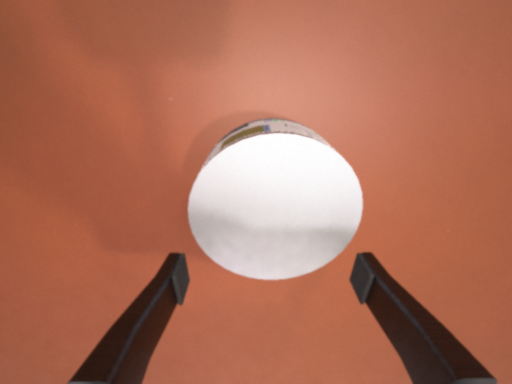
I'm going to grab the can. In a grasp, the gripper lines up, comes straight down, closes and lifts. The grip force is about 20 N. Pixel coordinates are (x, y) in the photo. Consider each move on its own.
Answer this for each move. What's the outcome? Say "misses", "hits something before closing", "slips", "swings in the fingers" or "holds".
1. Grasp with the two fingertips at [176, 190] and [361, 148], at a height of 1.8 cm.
holds
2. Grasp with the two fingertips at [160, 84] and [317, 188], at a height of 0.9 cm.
hits something before closing
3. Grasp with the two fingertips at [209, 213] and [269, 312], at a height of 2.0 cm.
hits something before closing
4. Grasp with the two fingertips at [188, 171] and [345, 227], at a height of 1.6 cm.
holds
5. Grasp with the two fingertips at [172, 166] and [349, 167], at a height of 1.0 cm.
holds
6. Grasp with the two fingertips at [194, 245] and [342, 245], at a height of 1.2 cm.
slips
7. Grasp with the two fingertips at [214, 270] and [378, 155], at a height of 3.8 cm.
misses
